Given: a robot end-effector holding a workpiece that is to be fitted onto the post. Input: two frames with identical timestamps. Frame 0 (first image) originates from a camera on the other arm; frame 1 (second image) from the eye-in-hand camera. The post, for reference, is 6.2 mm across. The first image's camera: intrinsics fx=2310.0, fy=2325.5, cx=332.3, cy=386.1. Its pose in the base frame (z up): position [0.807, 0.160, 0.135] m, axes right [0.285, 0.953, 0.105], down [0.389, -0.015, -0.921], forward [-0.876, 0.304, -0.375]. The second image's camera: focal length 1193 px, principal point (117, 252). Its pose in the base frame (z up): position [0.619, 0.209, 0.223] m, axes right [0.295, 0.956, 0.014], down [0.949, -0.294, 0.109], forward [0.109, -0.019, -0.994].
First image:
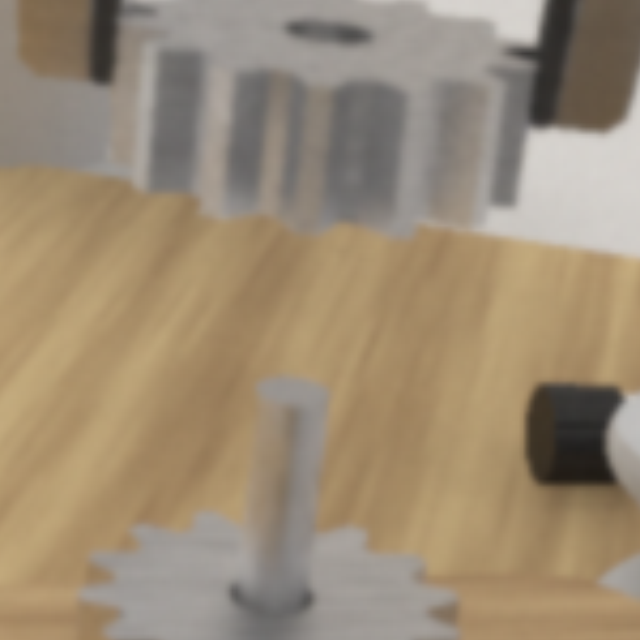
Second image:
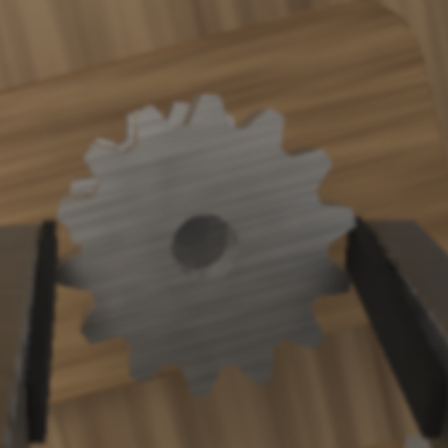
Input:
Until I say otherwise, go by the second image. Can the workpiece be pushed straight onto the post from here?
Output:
Yes. It's lined up and straight, so slide it straight on.
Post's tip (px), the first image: (293, 391)
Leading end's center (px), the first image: (314, 168)
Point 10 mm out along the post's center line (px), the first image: (305, 278)
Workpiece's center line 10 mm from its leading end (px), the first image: (327, 47)
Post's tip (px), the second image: (187, 224)
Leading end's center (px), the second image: (197, 237)
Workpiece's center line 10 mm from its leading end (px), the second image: (204, 246)
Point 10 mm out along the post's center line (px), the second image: (192, 231)
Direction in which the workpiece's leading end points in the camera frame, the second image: [-0.01, -0.11, 0.99]
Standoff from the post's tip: 19.3 mm
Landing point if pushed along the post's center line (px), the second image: (185, 223)
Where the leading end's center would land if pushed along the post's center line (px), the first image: (291, 390)
